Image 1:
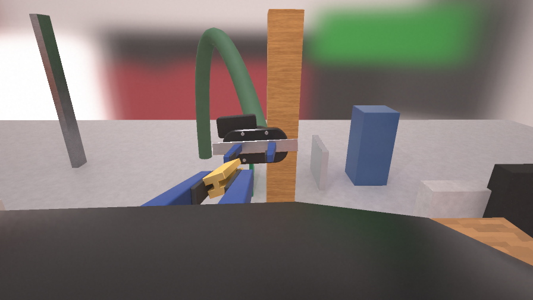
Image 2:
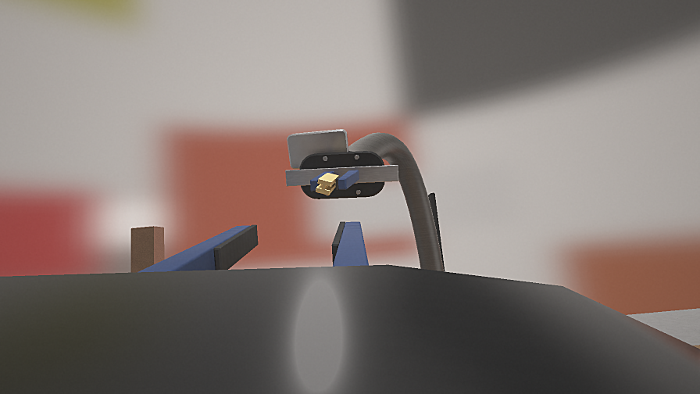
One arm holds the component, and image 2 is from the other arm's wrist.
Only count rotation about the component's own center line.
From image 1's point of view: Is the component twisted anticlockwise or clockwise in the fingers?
anticlockwise

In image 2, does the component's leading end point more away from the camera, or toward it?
toward

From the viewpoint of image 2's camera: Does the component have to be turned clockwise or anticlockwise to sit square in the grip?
anticlockwise
